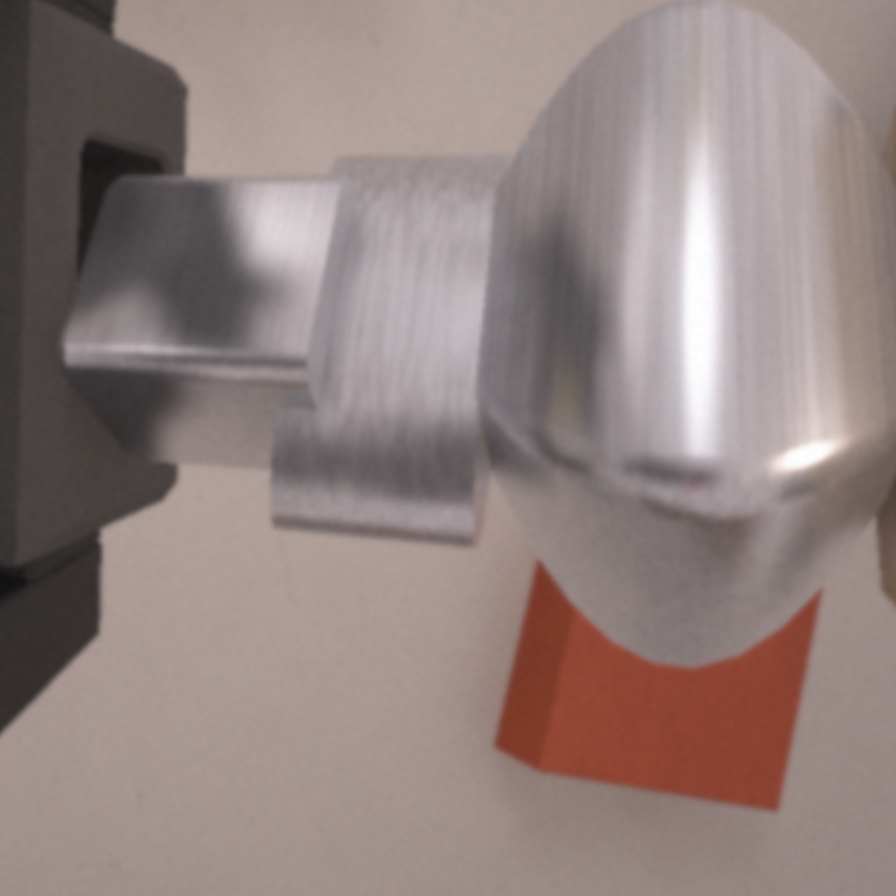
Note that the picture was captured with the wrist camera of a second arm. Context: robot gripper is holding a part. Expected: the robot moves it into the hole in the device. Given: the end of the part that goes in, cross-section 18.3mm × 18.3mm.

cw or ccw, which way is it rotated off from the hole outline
cw

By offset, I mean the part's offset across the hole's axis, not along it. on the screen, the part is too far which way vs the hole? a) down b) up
a

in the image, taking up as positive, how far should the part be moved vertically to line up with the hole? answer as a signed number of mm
+5 mm

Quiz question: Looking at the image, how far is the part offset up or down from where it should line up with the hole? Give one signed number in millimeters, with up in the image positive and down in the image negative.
-5 mm

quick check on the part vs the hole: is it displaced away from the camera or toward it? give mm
toward the camera, 2 mm

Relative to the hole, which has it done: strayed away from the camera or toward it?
toward

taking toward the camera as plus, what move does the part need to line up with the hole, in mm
-2 mm
